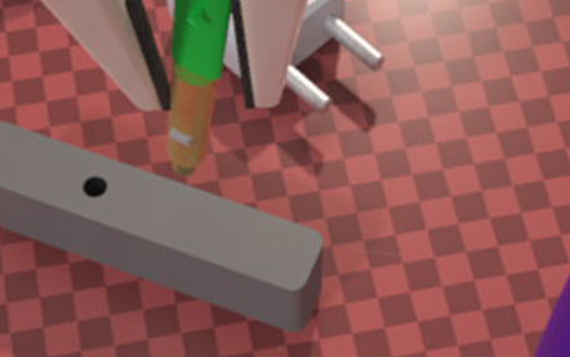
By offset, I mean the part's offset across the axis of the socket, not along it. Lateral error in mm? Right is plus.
20.4 mm

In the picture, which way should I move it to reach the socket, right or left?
left

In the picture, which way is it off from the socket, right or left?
right

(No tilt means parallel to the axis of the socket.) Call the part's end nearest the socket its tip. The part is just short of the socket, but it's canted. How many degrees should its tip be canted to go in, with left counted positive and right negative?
-8°

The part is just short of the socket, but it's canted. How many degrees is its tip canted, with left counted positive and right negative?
+8°

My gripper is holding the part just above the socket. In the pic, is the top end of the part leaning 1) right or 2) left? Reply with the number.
1

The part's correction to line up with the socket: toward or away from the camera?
Away

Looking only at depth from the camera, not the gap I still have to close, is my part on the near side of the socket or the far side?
It's on the near side.

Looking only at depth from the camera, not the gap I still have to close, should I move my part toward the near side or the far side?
Toward the far side.

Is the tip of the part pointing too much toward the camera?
No

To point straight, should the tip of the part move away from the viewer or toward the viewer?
toward

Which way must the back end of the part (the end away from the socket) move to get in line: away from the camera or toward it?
Away from the camera
